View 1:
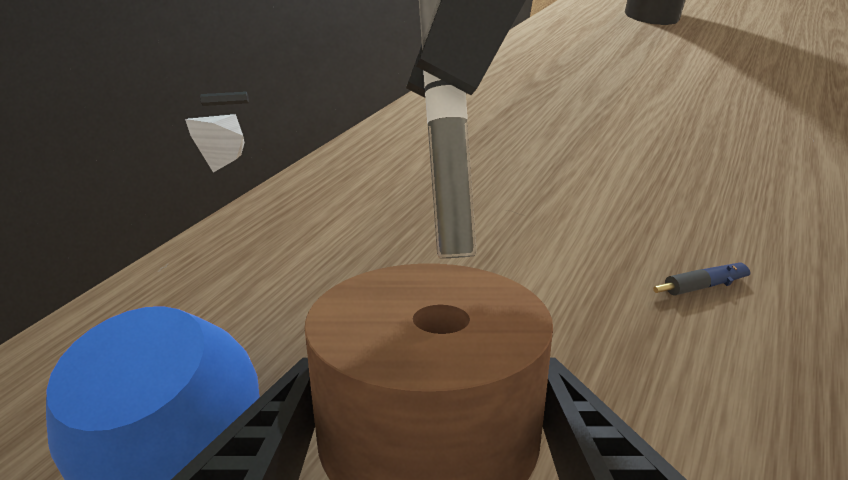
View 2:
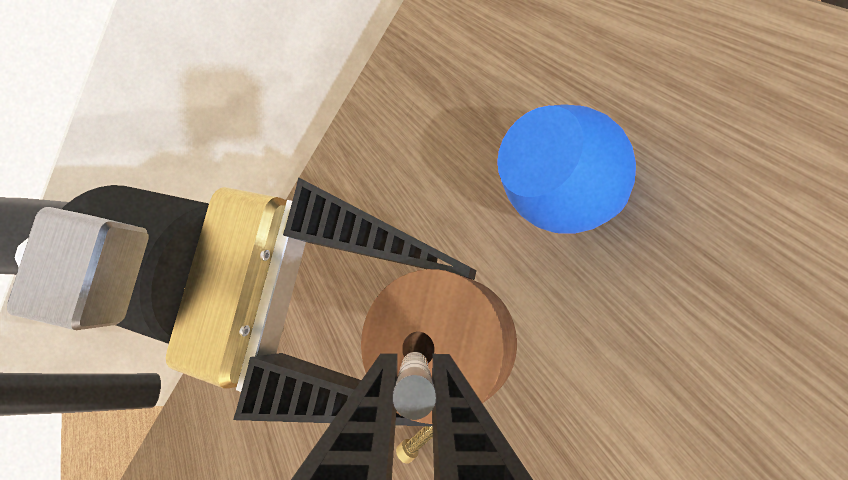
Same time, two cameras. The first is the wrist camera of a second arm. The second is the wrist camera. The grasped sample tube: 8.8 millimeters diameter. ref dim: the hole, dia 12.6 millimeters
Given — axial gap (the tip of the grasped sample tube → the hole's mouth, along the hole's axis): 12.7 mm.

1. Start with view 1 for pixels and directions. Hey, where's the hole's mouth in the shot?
(441, 318)
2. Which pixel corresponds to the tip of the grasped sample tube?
(457, 257)
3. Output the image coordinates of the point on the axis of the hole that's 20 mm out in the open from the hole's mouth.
(442, 232)
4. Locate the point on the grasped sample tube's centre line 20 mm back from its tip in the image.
(450, 166)
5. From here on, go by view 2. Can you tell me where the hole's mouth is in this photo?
(418, 349)
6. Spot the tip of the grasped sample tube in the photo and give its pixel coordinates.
(414, 365)
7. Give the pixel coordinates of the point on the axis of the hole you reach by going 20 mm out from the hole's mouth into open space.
(396, 352)
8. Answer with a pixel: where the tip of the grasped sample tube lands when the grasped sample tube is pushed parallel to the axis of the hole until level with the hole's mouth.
(427, 362)
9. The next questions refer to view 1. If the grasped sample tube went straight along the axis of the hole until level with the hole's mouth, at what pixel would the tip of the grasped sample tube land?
(455, 308)
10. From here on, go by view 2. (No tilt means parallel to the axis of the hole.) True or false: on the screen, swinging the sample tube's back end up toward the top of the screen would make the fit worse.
False
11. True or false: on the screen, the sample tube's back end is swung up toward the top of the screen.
False
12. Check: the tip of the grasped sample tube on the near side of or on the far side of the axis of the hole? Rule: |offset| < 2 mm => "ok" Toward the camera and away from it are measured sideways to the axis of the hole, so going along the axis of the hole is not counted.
near side
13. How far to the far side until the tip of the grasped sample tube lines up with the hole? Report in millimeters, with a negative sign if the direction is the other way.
2.6
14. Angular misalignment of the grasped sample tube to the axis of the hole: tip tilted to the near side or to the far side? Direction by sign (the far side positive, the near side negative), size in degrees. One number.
20
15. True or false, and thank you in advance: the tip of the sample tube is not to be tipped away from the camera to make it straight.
True
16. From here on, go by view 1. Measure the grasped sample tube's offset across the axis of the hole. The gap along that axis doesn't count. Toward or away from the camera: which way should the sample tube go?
Toward the camera
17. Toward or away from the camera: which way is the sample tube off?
Away from the camera
